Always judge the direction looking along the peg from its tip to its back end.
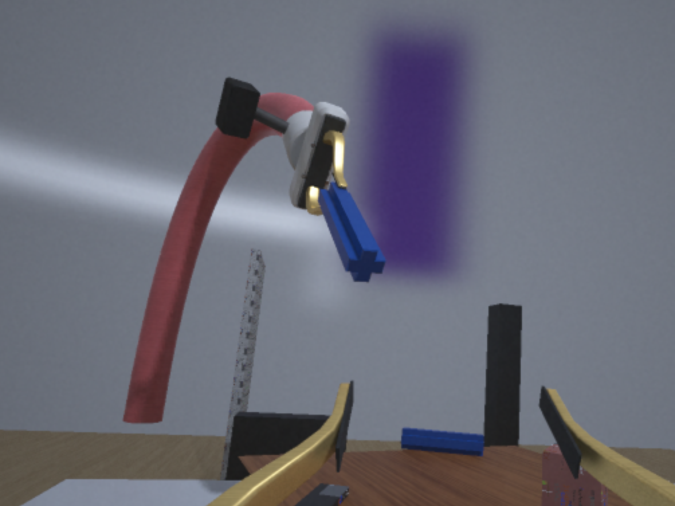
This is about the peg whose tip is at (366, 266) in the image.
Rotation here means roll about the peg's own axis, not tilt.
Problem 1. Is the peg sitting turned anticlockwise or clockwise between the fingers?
anticlockwise
